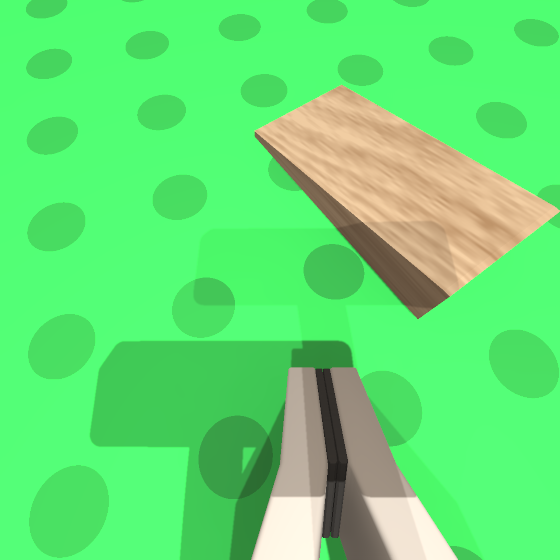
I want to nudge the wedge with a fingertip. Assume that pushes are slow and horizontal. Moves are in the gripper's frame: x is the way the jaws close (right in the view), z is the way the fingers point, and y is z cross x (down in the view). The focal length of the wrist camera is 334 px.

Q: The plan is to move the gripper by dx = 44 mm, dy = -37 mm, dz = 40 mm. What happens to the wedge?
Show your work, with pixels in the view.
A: The push goes from (320, 403) to (450, 224).
In the view, it goes mostly up.
The center of mass is at (401, 196). Projected to the push's height, it's at (404, 191).
The push's line passes right of the center of mass.
Pushing up, right of the center of mass, turns it counterclockwise.
Answer: It slides, and turns counterclockwise by about 30° (seen from above).
